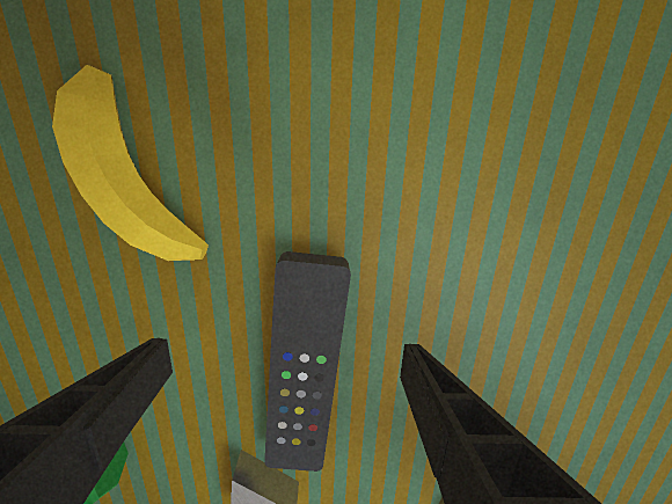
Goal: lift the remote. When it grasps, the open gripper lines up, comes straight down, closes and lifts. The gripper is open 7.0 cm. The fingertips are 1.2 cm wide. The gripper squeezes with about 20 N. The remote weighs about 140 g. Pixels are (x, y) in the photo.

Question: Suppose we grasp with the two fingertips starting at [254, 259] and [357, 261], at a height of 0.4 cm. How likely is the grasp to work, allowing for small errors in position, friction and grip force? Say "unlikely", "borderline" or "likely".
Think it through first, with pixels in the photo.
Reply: Way in: clear.
The fingers overlap it by 1.5 cm from their tips.
Width at the pads: 4.8 cm
Once gripped, the pads press on it head-on.
Weight: about 140 g
Center of mass: [303, 371], 8.9 cm horizontally from the middle of where it's gripped
The pads can hold that.
Answer: likely
